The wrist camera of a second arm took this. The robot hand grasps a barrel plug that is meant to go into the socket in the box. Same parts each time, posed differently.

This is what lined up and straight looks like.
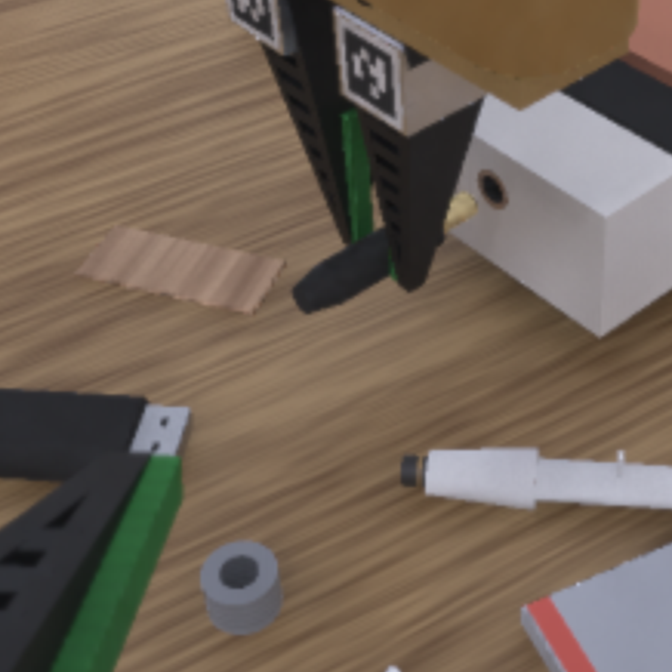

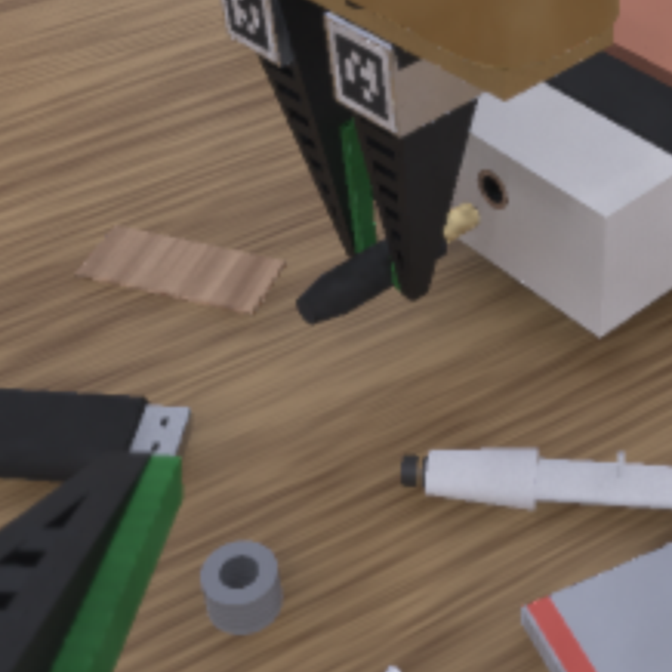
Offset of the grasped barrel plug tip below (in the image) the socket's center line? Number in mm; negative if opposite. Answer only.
2.1

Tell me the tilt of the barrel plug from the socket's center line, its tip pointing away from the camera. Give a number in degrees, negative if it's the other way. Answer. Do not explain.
0

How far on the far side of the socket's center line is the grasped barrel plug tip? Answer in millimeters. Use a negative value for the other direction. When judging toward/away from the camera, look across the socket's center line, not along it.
2.3
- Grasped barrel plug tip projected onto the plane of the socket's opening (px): [492, 201]
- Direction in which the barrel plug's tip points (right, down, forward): [0.75, -0.43, 0.51]
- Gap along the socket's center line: 5.3 mm

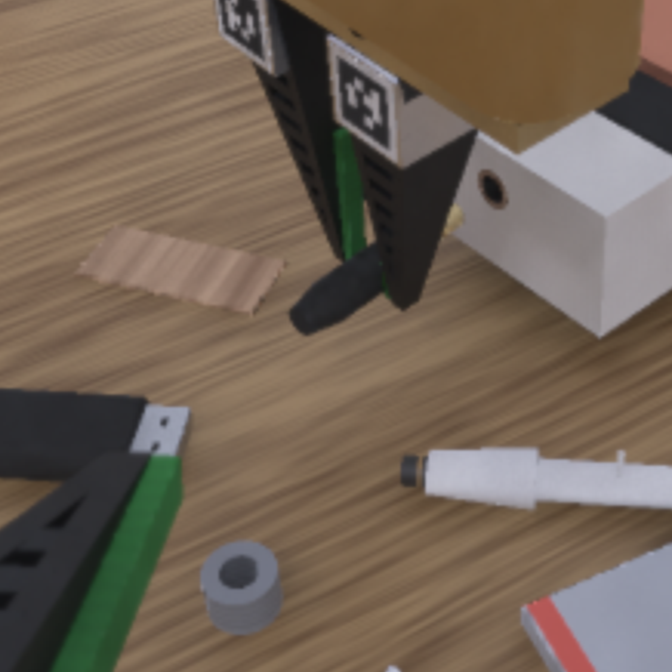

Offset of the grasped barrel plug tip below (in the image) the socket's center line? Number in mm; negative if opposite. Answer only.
0.2

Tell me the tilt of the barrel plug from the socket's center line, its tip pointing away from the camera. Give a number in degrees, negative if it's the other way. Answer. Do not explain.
4

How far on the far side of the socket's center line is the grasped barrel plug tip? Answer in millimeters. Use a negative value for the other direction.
-0.2
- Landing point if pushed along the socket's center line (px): [493, 190]
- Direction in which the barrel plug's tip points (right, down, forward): [0.67, -0.47, 0.57]
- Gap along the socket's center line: 10.0 mm
